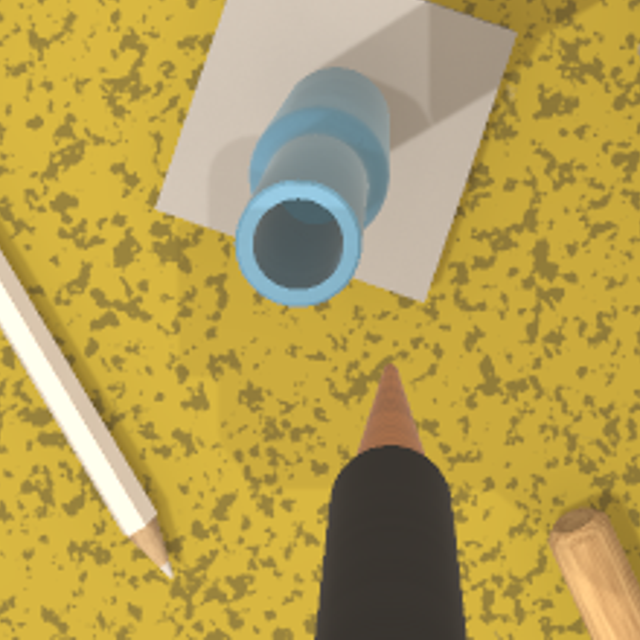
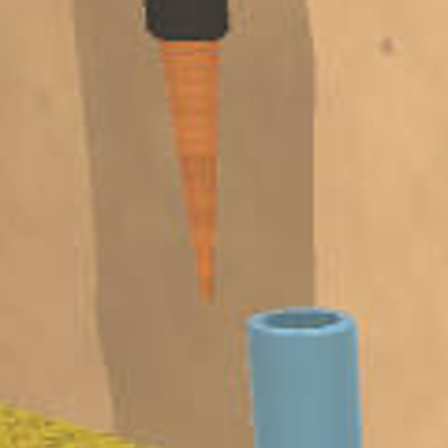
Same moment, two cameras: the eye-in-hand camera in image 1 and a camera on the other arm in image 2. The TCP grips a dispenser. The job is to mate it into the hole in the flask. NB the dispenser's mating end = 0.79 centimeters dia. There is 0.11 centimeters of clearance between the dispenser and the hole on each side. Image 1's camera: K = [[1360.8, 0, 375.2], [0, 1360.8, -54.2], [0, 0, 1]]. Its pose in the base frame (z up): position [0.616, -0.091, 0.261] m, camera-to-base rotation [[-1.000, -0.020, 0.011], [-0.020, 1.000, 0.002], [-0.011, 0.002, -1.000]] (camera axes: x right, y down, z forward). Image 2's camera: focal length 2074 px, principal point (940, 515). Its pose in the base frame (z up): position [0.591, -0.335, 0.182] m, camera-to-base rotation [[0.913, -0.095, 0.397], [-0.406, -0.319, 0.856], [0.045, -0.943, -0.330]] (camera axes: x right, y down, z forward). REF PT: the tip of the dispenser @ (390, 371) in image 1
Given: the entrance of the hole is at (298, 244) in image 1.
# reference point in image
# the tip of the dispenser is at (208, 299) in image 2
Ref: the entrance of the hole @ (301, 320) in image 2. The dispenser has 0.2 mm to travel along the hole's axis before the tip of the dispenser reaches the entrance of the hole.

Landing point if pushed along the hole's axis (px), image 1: (390, 370)
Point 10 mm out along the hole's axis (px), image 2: (297, 245)
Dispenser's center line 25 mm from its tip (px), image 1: (390, 457)
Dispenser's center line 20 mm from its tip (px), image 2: (197, 152)
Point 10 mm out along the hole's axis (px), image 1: (291, 265)
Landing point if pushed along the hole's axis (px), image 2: (208, 300)
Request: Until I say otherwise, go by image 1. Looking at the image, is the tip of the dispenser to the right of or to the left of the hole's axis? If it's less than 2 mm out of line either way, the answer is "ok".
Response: Right
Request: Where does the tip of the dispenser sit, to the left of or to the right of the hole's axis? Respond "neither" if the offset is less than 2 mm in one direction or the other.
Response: Right
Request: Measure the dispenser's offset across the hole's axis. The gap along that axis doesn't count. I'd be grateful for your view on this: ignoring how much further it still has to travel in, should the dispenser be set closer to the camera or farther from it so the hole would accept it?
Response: closer
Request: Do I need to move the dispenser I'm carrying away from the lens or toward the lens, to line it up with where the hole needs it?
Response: I need to move it toward the lens.
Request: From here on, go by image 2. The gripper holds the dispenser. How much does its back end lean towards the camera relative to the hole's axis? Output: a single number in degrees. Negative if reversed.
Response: 0
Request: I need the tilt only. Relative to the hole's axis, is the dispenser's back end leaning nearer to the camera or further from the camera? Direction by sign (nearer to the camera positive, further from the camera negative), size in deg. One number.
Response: 0
